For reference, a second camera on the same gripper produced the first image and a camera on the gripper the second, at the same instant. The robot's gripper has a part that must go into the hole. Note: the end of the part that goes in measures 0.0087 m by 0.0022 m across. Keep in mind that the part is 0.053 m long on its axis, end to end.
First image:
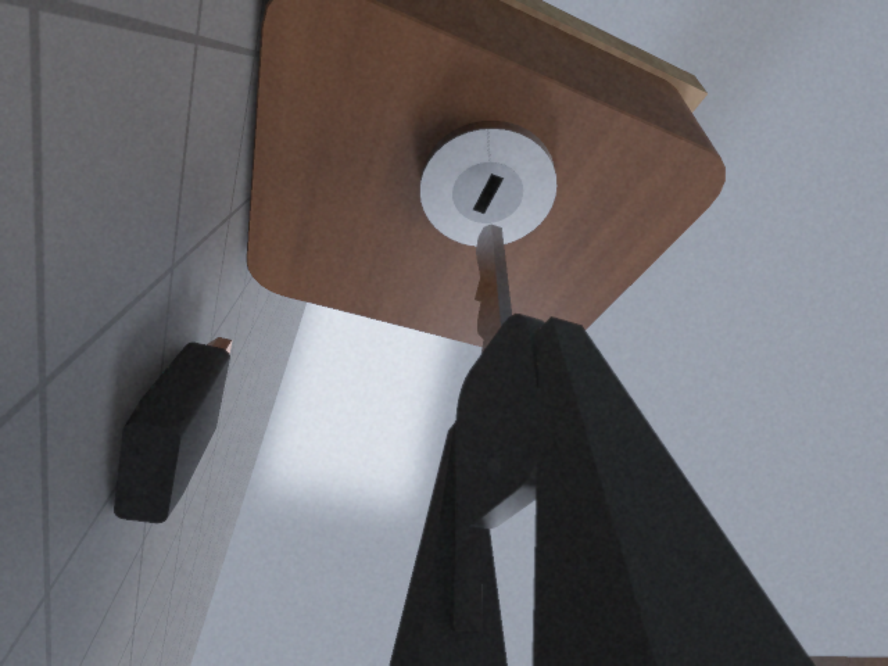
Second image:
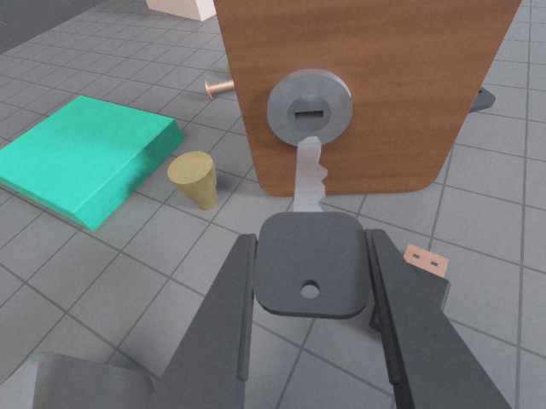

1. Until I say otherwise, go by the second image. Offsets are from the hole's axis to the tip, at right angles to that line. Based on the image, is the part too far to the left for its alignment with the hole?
No
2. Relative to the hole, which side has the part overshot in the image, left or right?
Right
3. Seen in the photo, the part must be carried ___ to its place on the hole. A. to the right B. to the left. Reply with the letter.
B
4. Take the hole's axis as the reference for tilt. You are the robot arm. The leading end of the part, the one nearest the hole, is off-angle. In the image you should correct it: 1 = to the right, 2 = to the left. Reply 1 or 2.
2
